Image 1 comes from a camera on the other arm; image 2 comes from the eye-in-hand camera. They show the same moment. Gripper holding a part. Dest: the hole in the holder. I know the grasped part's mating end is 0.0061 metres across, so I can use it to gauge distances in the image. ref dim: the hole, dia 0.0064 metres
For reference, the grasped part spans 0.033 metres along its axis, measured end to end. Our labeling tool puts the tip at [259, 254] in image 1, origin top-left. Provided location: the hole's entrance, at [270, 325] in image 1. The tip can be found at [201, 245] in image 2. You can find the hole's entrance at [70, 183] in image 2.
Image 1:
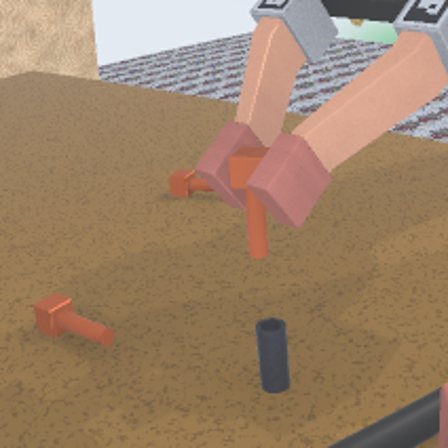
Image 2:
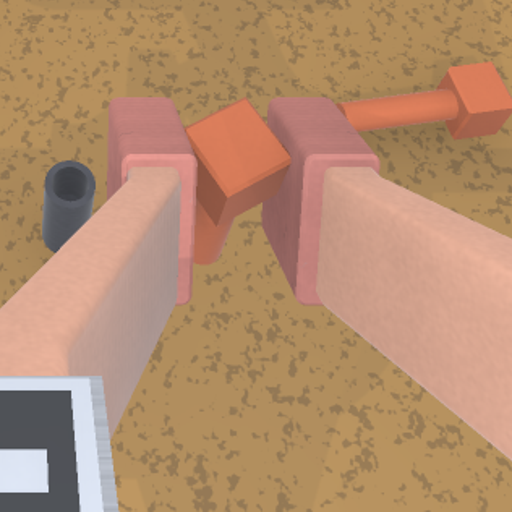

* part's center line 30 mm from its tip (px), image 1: [252, 161]
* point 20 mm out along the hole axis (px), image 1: [266, 262]
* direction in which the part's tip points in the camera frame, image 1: [0.01, 0.90, 0.44]
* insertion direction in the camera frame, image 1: [0.02, 0.90, 0.43]
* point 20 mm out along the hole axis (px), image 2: [75, 127]
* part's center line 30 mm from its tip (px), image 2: [233, 154]
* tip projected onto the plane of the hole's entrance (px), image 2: [191, 272]
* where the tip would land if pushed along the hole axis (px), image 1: [261, 285]

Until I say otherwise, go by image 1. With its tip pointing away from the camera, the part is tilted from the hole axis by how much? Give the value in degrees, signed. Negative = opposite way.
0

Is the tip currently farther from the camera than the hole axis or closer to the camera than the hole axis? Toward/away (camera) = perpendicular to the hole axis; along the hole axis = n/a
farther

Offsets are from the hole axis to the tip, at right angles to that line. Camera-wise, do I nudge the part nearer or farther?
nearer

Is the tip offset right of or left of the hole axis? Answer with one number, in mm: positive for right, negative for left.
-2
